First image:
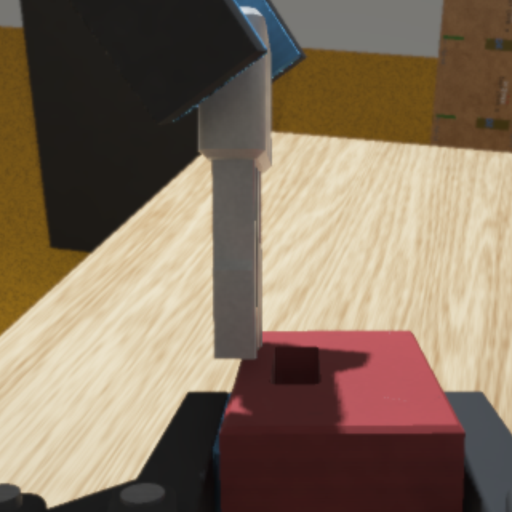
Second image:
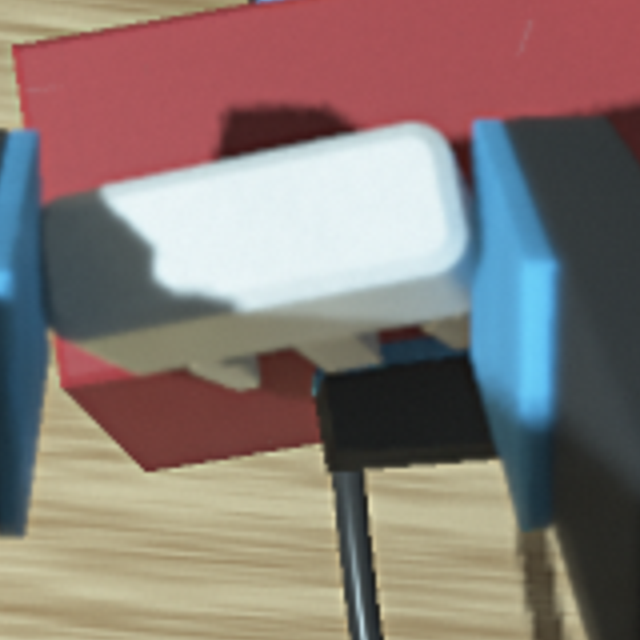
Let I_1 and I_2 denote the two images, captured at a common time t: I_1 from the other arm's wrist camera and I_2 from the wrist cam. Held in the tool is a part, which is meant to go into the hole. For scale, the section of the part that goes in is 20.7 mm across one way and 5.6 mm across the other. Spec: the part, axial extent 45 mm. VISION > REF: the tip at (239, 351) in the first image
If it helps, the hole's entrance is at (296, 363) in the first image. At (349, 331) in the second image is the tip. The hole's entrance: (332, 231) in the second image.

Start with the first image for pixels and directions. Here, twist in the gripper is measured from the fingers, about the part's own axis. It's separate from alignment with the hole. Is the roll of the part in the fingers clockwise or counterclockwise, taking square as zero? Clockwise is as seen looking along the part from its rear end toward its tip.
Counterclockwise

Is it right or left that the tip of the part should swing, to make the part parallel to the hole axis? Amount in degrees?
0°

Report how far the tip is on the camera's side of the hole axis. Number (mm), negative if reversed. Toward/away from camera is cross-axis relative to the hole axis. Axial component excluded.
-1

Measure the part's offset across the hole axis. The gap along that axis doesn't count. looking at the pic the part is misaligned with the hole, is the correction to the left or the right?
to the right

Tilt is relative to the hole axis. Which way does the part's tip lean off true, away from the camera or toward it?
Toward

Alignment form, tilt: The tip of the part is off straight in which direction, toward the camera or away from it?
The tip is off straight by 8° toward the camera.
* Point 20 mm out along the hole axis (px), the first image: (295, 223)
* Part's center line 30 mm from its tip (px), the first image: (237, 138)
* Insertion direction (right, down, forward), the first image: [0.00, 0.97, 0.23]
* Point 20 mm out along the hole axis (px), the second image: (329, 175)
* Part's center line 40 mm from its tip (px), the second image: (254, 244)
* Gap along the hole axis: 2 mm
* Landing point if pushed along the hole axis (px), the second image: (349, 334)
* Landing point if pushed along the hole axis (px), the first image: (240, 363)

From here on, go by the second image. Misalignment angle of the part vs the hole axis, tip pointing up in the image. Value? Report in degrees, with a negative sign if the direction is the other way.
+1
